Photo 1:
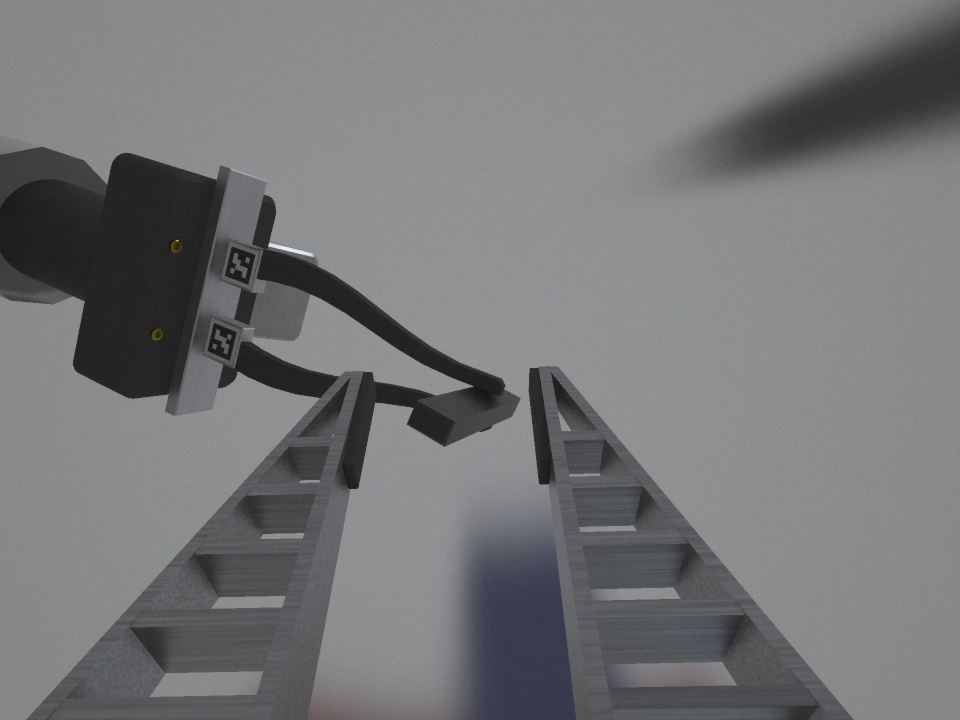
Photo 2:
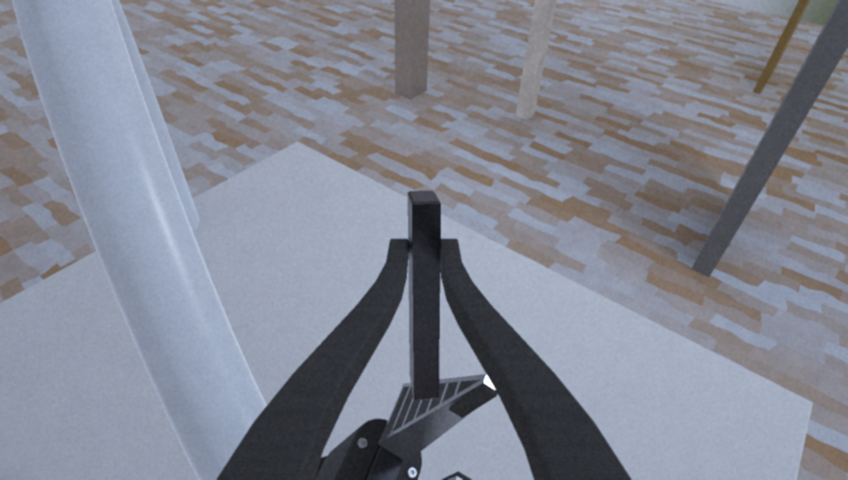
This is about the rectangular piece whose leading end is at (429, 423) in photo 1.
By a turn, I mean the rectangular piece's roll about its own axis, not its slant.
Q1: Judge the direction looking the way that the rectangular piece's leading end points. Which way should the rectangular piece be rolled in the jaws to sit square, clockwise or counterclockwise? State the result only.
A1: clockwise

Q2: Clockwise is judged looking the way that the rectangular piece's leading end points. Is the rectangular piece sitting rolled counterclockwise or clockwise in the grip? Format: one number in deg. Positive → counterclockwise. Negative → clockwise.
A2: 7

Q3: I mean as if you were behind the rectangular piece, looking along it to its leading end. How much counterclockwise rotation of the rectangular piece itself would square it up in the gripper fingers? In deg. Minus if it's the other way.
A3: -7

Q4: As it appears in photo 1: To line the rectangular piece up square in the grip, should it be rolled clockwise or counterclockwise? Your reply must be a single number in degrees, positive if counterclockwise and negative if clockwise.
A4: 7
